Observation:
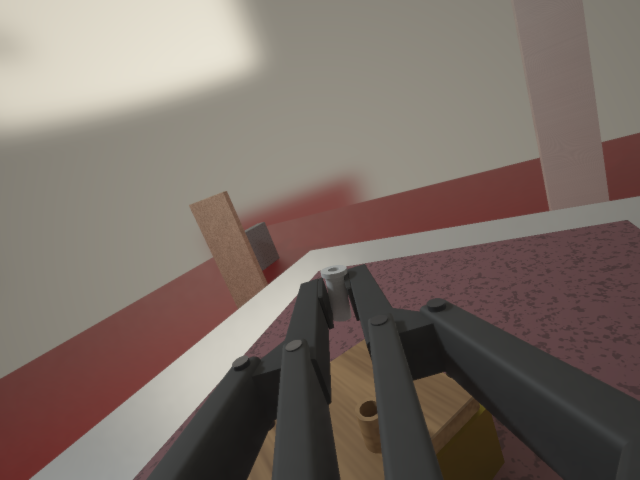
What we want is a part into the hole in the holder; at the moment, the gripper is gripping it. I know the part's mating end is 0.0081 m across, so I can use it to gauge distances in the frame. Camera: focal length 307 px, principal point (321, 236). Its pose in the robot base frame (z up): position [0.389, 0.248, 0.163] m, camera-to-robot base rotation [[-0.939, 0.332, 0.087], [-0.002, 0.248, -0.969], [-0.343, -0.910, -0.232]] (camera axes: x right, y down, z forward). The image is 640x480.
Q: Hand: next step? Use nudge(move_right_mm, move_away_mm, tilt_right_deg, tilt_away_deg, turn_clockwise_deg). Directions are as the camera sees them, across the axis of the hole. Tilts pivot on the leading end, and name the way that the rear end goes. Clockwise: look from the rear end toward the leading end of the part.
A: nudge(-0.4, -13.7, -6, 0, 0)

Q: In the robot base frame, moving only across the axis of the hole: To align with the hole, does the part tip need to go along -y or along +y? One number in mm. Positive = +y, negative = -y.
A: +13.7

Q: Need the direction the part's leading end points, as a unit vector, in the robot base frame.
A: [0.17, 0.04, -0.98]

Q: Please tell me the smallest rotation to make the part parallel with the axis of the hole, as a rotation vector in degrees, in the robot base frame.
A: [0, 6, 0]

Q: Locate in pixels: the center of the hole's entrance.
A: (369, 408)

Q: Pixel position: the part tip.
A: (342, 317)

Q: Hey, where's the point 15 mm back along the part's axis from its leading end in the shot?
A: (336, 284)

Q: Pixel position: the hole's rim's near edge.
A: (371, 416)

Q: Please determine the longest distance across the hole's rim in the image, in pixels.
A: 21

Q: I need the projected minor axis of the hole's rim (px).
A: 16

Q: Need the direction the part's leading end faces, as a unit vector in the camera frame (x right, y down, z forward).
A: [0.18, 0.96, 0.20]

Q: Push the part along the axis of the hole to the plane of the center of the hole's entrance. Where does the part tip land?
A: (363, 386)

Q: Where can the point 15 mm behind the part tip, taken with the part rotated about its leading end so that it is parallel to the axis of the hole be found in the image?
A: (332, 285)

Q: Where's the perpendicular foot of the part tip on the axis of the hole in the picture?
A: (346, 333)
